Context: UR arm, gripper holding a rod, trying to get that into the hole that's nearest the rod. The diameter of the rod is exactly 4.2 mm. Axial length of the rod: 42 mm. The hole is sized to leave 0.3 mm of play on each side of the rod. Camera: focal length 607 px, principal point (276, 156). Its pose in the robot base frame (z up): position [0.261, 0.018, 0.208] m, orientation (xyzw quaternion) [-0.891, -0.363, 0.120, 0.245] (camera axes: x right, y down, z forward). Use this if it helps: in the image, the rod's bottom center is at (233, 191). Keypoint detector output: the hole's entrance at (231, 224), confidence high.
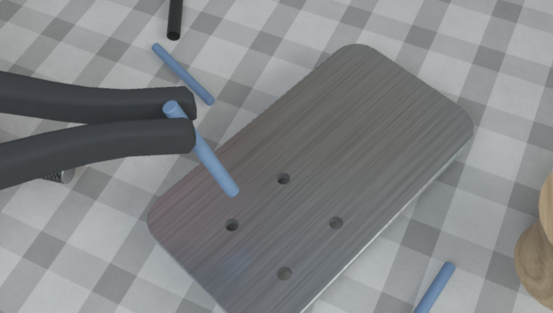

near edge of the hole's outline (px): (233, 231)
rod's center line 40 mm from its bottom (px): (173, 111)
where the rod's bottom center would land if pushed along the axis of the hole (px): (239, 223)
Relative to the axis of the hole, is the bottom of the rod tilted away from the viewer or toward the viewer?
toward
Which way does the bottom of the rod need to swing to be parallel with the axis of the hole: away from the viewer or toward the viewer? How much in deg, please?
away, 9°
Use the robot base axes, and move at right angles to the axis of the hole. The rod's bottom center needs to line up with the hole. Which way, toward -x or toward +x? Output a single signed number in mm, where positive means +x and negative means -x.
-2
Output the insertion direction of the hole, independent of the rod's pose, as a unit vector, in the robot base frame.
[0.00, 0.00, -1.00]
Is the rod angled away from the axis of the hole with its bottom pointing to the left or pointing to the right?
right
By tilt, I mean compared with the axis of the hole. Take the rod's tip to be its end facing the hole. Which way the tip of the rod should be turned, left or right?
It should be turned to the left.
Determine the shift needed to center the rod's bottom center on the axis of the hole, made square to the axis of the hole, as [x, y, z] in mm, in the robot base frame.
[-1.7, -2.1, 0.0]
